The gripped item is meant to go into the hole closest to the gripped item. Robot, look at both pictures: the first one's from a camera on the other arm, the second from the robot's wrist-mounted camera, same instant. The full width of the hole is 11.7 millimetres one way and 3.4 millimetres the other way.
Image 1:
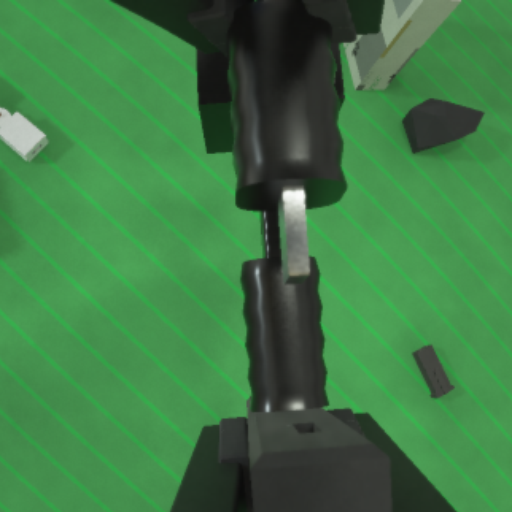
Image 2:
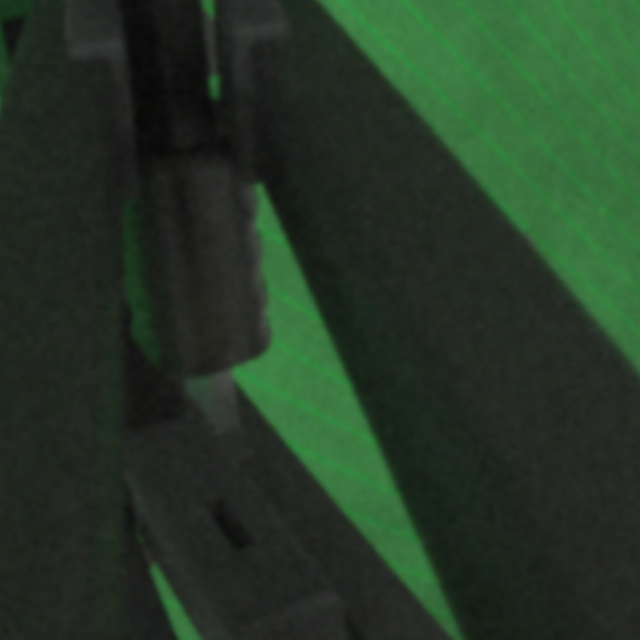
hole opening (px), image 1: (306, 427)
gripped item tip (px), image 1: (296, 280)
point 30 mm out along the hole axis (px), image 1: (292, 229)
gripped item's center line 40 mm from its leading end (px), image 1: (278, 43)
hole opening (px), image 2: (229, 522)
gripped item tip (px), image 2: (212, 409)
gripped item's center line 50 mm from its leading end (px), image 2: (165, 71)
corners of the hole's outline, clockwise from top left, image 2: (203, 503), (223, 495), (256, 542), (235, 551)
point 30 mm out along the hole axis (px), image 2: (206, 365)
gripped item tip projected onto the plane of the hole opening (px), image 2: (228, 521)
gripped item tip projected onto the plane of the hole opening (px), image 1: (306, 427)
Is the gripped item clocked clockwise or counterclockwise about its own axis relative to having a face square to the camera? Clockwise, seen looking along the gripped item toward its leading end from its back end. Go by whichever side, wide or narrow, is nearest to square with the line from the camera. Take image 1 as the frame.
counterclockwise
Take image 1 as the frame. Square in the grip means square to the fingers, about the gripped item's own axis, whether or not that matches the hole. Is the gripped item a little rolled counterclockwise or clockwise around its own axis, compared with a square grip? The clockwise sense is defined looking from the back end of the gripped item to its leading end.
counterclockwise
